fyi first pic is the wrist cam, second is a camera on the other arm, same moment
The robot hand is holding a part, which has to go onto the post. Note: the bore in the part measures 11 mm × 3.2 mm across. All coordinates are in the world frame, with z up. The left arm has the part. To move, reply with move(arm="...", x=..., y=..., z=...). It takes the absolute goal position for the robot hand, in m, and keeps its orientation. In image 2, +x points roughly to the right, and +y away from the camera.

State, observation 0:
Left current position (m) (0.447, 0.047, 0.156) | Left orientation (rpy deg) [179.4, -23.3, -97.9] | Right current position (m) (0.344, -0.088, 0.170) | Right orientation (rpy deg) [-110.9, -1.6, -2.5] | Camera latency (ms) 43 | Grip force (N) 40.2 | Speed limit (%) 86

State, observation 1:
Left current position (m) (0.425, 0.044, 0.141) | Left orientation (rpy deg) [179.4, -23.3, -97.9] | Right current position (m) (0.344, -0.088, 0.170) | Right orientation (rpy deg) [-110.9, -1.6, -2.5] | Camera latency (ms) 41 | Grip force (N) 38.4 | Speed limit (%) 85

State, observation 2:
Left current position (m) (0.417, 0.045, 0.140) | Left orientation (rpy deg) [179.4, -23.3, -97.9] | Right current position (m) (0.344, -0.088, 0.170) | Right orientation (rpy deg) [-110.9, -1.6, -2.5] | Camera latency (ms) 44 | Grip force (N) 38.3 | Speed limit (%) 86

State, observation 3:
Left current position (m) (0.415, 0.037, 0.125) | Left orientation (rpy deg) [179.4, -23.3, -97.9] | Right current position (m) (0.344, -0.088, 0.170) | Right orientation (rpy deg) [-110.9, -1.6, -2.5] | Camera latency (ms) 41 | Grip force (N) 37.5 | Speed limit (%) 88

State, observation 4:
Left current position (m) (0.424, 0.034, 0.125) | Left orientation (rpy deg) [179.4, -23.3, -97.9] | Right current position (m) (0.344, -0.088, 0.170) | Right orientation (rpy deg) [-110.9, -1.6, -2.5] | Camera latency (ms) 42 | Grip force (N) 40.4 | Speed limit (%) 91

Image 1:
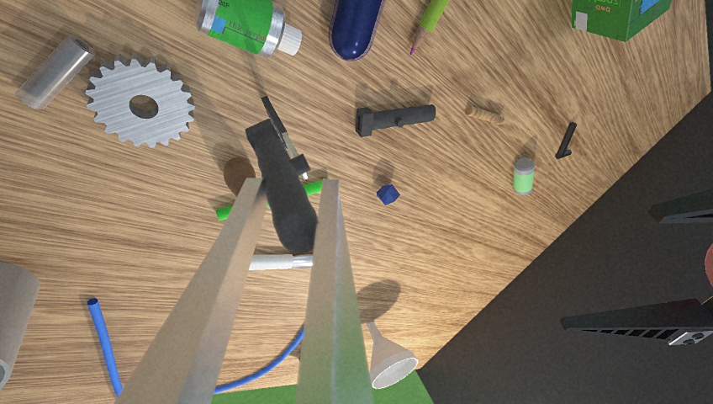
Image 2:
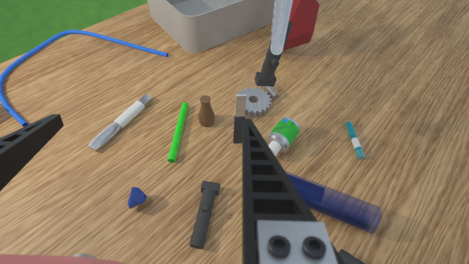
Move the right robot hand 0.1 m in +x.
move(arm="right", x=0.444, y=-0.088, z=0.170)
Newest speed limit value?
91%
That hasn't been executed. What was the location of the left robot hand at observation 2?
(0.417, 0.045, 0.140)
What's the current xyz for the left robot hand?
(0.424, 0.034, 0.125)
